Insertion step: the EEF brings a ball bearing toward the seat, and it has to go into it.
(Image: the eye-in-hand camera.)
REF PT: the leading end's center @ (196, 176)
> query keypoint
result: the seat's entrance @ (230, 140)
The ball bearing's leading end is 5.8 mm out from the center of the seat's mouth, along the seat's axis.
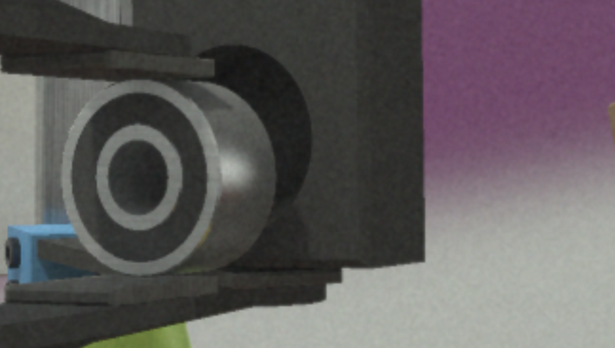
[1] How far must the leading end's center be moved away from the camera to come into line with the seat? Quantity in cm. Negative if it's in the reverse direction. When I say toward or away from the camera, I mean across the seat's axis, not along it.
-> -0.13

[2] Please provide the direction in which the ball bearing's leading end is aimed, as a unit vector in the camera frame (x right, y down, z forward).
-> [0.42, -0.02, 0.91]

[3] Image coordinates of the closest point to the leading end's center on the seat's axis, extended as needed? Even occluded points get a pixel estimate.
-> (204, 139)

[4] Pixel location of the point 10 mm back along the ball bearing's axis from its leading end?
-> (147, 177)

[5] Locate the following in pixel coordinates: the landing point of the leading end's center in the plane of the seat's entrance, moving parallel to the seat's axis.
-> (222, 176)

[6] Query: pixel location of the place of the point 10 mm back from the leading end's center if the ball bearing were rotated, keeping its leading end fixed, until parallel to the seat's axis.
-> (147, 177)
